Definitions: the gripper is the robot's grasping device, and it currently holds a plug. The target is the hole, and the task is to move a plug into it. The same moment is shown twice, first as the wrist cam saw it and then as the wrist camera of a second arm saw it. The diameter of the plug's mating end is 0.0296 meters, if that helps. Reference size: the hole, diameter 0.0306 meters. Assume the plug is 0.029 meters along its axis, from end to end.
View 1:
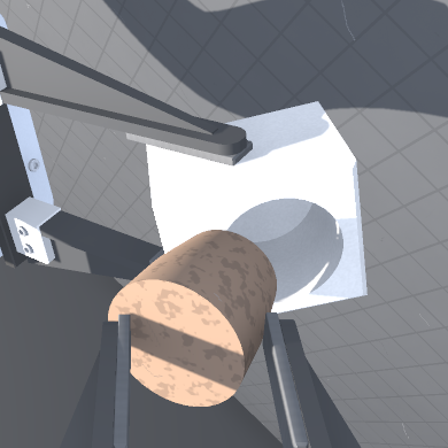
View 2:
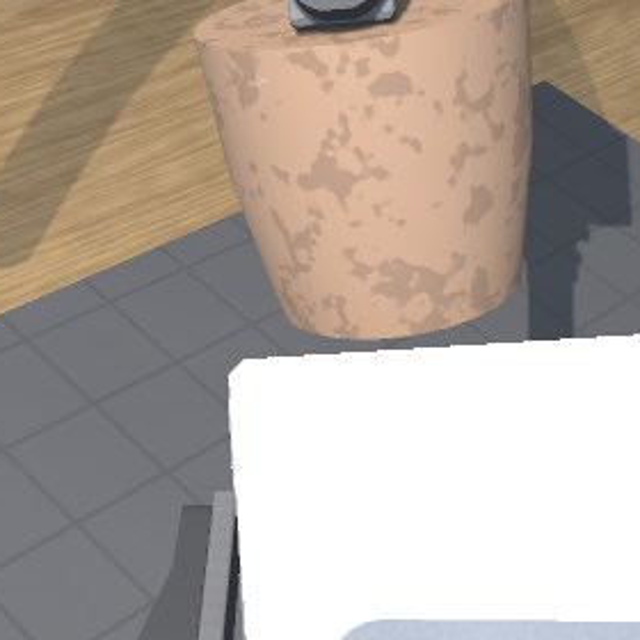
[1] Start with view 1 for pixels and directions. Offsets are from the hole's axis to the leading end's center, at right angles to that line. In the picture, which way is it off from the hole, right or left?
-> left

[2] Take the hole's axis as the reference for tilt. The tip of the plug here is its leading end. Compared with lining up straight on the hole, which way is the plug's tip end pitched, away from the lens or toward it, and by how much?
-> Away from the lens, 11°

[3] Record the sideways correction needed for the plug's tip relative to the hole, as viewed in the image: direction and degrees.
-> Left, 29°

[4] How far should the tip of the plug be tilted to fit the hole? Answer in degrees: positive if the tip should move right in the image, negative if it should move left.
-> -29°

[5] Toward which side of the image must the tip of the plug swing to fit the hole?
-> Left
